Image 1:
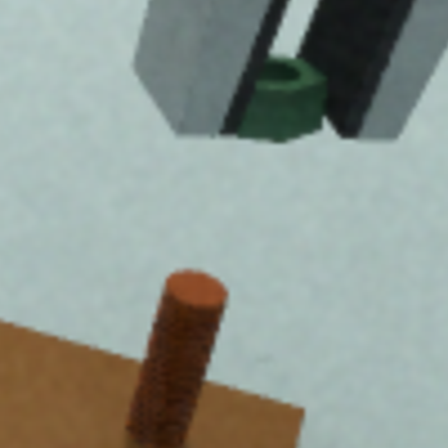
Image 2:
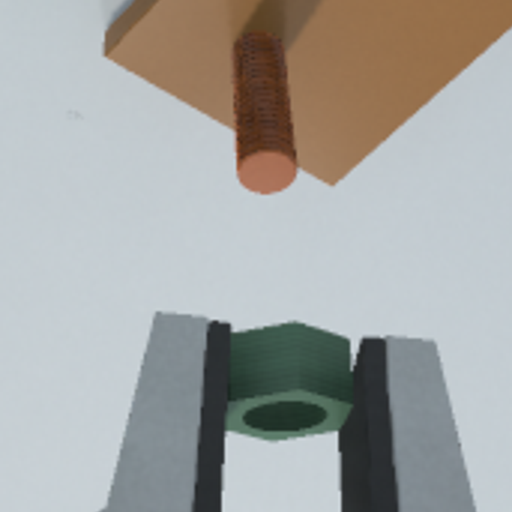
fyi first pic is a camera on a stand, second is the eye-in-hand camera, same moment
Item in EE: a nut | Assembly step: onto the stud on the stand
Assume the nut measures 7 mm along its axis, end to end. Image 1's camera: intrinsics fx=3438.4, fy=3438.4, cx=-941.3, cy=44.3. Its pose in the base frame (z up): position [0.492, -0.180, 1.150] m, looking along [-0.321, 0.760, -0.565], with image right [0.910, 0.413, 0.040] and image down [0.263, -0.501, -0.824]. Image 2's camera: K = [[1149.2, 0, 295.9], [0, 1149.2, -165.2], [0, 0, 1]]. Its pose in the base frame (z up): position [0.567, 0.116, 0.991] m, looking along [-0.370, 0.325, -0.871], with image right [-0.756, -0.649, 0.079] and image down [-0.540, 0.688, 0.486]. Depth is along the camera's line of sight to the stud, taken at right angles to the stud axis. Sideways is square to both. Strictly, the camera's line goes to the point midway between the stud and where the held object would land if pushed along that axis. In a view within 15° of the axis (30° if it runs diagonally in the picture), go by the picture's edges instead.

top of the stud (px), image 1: (197, 287)
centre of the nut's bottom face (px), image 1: (257, 123)
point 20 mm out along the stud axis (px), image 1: (234, 160)
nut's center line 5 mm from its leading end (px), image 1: (262, 84)
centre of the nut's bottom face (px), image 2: (282, 348)
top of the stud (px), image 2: (267, 173)
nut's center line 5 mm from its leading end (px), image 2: (284, 398)
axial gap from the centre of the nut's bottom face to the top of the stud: 27.2 mm
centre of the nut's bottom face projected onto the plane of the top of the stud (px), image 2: (268, 160)
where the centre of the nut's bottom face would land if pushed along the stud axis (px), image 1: (206, 298)

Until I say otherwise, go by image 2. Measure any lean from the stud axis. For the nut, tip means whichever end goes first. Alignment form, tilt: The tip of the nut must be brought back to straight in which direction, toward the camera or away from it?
The tip must be brought back 15° away from the camera.

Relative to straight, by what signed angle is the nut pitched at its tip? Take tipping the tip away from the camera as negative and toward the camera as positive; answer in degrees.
+15°

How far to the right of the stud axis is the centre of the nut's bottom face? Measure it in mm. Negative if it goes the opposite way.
0.2

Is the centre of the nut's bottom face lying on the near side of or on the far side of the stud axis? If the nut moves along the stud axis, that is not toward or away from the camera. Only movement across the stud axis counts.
near side

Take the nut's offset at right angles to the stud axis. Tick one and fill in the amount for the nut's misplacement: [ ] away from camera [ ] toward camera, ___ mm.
Toward camera, 2.3 mm

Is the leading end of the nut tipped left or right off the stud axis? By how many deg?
right, 2 degrees

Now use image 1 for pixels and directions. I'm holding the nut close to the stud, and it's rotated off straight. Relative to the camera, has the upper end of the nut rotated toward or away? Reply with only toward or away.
away

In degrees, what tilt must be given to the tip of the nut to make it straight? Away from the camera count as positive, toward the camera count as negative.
+13°
